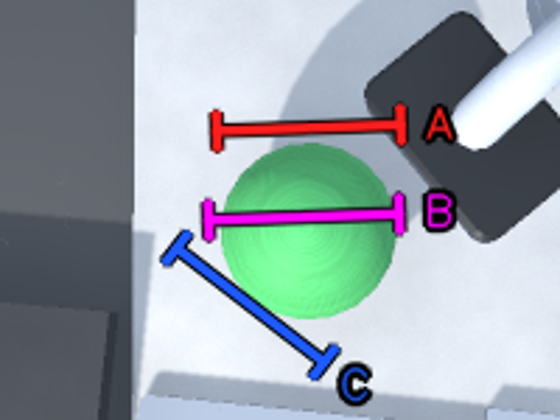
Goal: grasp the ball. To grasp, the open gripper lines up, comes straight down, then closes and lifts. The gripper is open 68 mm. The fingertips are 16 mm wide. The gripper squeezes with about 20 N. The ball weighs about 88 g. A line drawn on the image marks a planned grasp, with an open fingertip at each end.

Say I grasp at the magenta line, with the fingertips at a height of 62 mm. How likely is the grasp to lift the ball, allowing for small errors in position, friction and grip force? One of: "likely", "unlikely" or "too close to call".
unlikely
